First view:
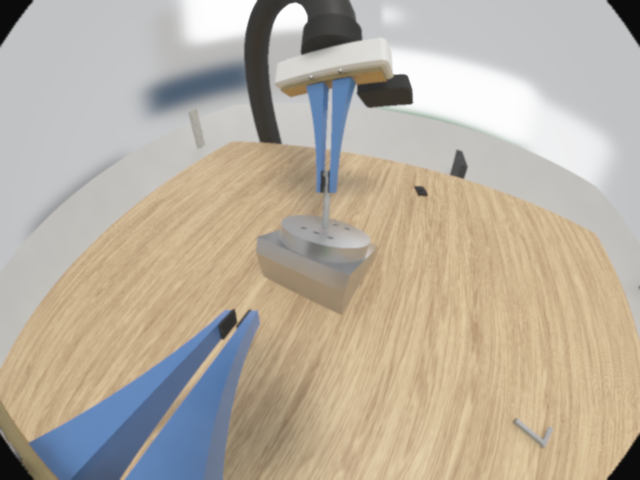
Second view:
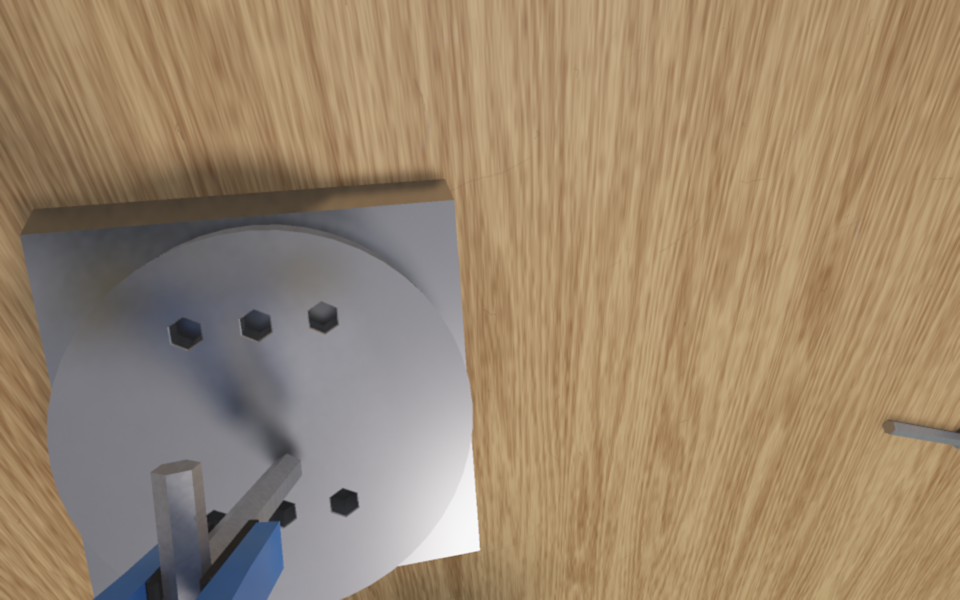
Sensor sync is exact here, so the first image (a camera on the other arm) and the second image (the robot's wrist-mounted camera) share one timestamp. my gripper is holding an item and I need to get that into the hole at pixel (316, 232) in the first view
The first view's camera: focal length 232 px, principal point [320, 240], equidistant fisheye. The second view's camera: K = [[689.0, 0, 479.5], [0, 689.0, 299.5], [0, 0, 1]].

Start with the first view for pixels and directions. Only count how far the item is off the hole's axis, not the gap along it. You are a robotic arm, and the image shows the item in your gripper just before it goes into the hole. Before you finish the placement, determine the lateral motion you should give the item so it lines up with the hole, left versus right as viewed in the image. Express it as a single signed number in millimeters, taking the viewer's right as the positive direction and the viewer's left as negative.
-8.1 mm
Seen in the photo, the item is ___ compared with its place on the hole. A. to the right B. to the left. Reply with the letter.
A
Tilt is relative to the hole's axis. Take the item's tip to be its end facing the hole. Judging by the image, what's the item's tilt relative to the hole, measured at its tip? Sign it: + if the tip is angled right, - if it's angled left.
10°
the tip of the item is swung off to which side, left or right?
right
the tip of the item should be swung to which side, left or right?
left
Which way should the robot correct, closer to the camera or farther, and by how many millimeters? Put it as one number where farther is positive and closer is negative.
-10.2 mm
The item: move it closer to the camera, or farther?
Closer
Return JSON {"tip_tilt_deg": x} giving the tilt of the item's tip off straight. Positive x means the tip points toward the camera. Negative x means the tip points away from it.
{"tip_tilt_deg": 12}
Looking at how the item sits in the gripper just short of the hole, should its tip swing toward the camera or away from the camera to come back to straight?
Its tip should swing 12° away from the camera.
